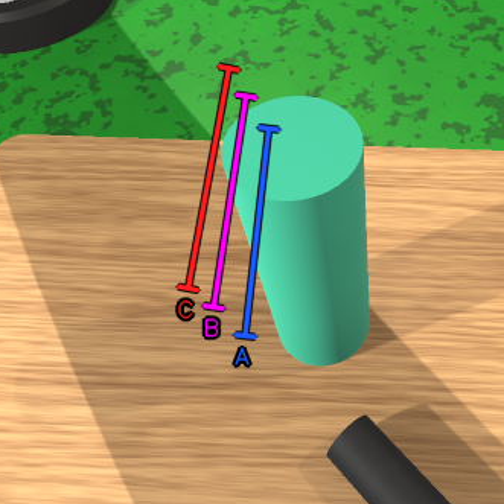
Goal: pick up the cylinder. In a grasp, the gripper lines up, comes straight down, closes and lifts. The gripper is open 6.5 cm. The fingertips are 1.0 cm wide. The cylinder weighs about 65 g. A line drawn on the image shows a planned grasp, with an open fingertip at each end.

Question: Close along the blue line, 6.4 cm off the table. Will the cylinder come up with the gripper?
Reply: Yes
